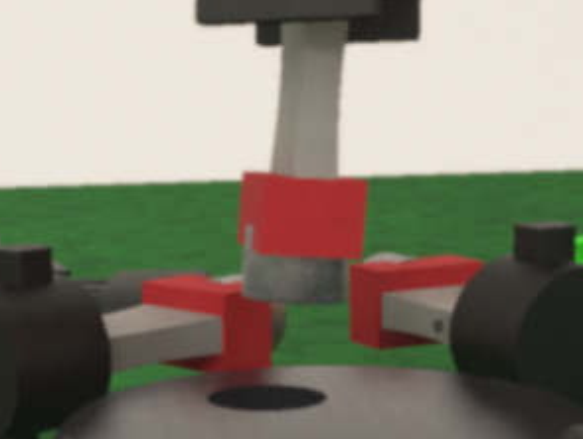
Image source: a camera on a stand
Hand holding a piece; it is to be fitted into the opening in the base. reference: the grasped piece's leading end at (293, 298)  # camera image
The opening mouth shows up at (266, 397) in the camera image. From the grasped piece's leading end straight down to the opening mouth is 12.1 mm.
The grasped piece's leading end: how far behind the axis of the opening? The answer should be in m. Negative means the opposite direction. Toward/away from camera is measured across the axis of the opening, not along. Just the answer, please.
0.0053

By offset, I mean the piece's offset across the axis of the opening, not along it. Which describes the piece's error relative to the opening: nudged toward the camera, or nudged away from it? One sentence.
It's nudged away from the camera.

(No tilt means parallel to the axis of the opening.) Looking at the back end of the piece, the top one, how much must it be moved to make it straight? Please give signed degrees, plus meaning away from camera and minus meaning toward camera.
-3.2°

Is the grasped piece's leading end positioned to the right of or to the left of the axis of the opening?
Right

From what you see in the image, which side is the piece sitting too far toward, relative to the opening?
The right

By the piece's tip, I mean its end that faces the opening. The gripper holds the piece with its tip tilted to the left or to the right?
The tip is tilted to the left.

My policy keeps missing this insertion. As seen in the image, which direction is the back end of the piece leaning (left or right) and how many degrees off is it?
Right, 4.8 degrees
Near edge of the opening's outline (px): (266, 411)
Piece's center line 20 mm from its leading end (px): (304, 145)
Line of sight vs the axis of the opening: 77.1°
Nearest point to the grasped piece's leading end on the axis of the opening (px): (265, 306)
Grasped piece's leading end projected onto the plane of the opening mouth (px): (294, 388)
